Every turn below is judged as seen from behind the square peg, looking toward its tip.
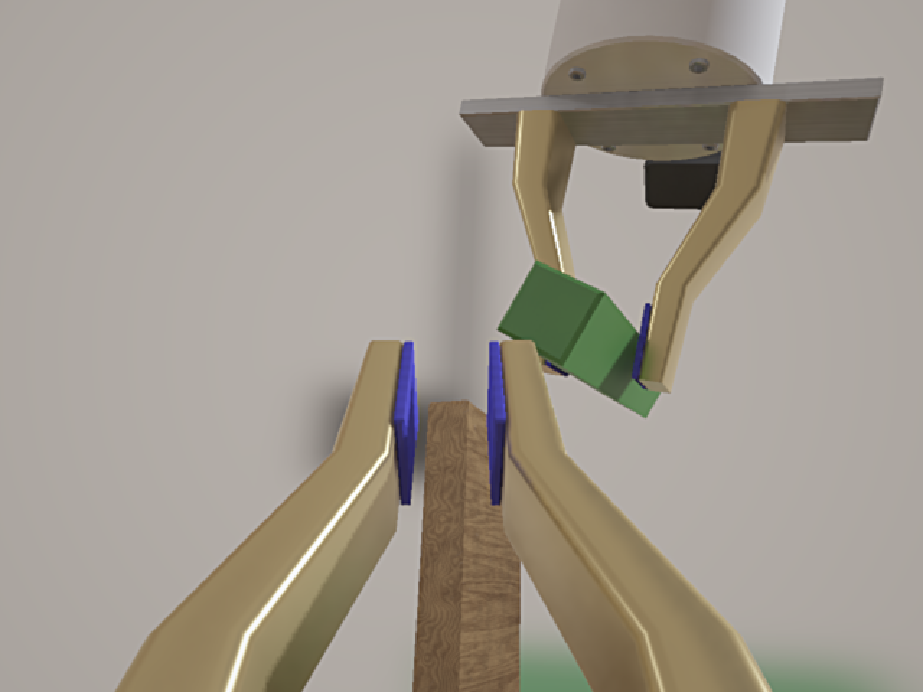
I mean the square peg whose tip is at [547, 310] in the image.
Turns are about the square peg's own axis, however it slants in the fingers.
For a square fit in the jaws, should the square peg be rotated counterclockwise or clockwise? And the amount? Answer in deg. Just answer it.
19.8° clockwise
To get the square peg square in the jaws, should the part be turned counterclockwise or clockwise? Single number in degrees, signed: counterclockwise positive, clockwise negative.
-19.8
